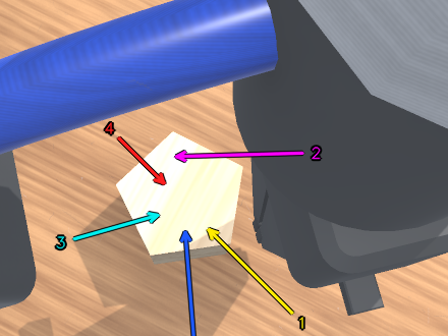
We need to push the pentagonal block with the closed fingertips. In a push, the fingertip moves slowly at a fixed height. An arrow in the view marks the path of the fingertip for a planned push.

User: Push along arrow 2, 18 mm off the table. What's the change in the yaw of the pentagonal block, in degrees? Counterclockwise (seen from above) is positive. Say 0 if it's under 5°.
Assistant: 34

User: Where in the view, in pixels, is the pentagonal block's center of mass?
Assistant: (182, 203)

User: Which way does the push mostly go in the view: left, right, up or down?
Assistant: left
